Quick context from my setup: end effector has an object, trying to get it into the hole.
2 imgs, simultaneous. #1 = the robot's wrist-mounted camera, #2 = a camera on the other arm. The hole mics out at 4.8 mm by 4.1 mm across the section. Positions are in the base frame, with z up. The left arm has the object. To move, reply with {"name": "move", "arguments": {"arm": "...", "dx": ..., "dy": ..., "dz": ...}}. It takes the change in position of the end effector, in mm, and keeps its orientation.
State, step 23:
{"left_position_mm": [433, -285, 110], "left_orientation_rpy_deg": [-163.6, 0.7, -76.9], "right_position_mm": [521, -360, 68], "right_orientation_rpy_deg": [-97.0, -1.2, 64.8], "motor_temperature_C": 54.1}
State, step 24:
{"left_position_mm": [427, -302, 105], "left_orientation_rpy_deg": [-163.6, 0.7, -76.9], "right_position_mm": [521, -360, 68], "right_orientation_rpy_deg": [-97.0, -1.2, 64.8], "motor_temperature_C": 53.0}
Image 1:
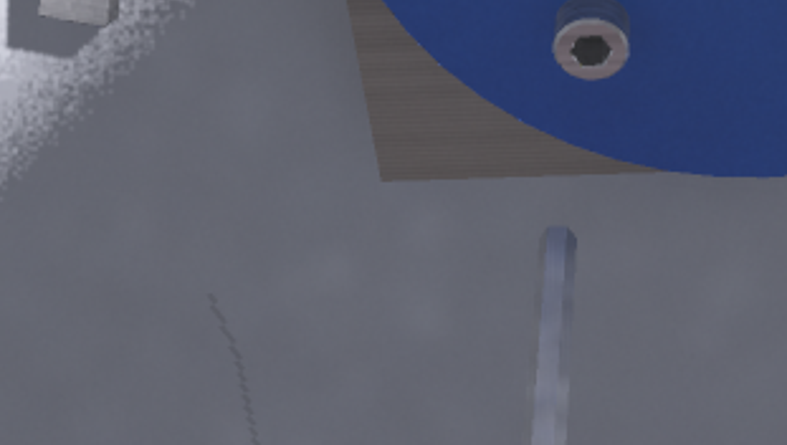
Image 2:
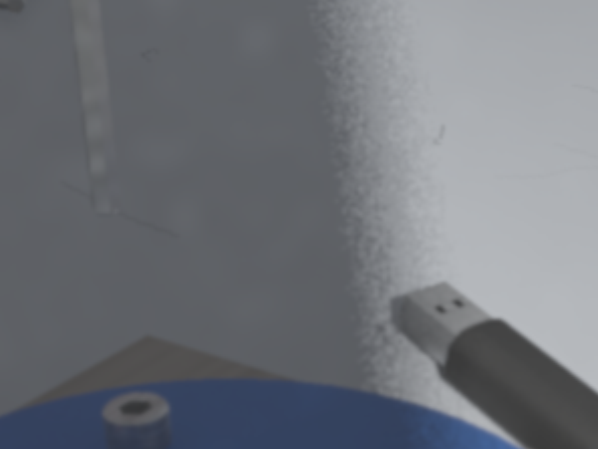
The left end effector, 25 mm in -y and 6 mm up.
{"name": "move", "arguments": {"arm": "left", "dx": 0, "dy": -25, "dz": 6}}
